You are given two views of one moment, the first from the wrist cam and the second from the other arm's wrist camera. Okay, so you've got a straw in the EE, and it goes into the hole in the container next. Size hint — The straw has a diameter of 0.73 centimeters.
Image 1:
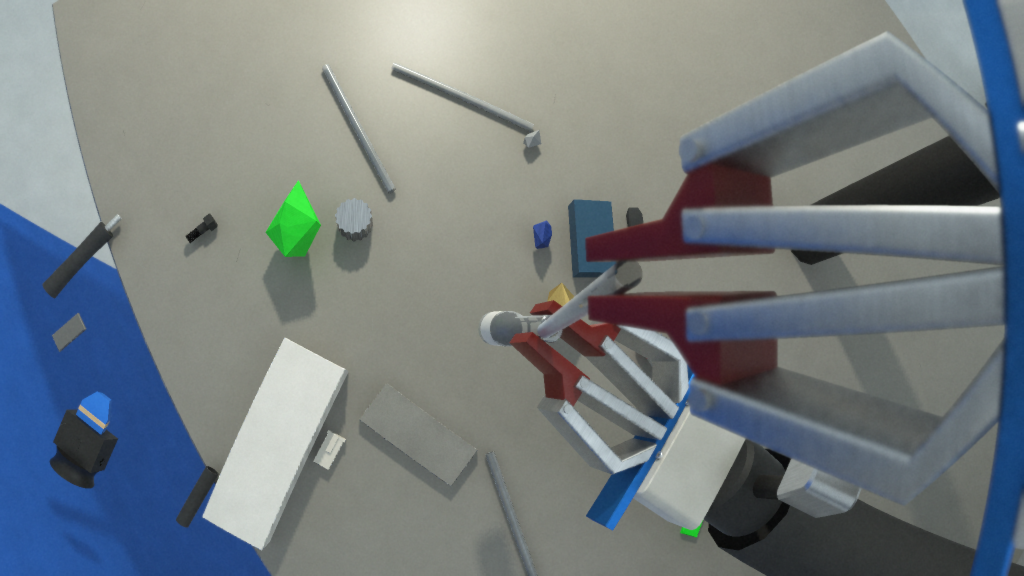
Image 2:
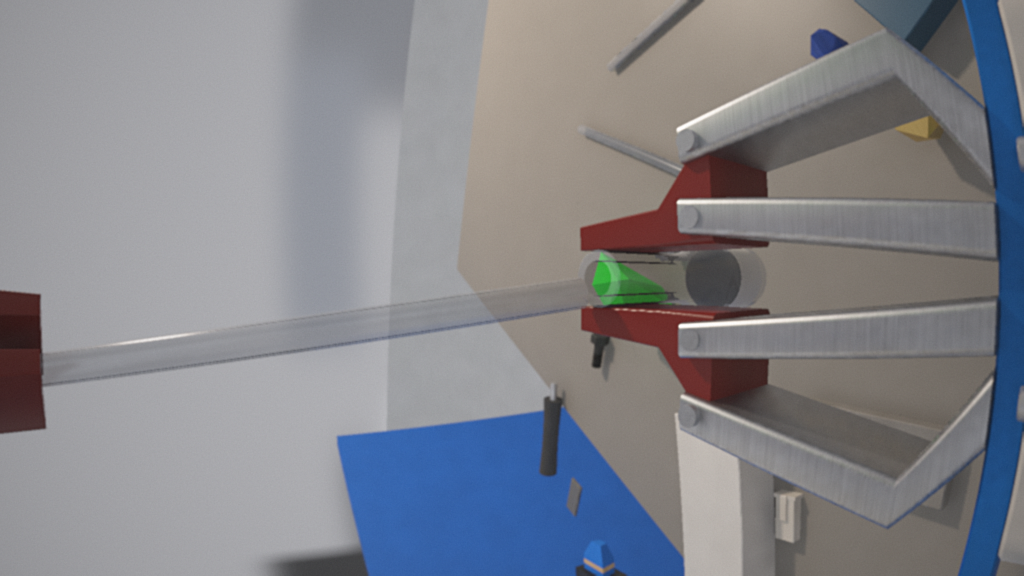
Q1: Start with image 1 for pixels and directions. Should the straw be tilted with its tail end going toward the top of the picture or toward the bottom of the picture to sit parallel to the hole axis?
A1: down
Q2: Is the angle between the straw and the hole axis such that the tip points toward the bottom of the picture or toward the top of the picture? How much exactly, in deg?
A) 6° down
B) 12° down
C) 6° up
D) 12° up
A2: A
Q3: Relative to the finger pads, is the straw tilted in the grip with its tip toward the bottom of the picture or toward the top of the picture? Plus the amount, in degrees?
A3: down, 11°
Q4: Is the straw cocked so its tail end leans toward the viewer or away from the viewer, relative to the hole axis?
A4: toward
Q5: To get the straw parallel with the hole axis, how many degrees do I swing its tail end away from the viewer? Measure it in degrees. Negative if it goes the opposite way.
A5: 20
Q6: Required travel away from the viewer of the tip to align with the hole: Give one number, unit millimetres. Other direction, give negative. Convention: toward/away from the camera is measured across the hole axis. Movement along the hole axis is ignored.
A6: 4.4
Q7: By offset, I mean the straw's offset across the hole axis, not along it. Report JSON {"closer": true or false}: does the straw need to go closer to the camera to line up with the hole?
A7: {"closer": false}
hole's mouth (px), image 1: (551, 328)
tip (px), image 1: (544, 330)
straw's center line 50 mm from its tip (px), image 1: (564, 317)
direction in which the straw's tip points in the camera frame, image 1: [-0.09, 0.17, 0.98]
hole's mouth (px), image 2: (597, 278)
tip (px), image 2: (581, 293)
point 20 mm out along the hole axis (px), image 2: (531, 279)
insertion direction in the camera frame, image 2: [0.78, -0.02, 0.62]
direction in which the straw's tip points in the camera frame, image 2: [0.94, -0.13, 0.32]
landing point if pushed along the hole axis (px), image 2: (587, 292)
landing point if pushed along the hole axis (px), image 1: (542, 330)
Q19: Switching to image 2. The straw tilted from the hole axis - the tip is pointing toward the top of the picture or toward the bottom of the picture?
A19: up
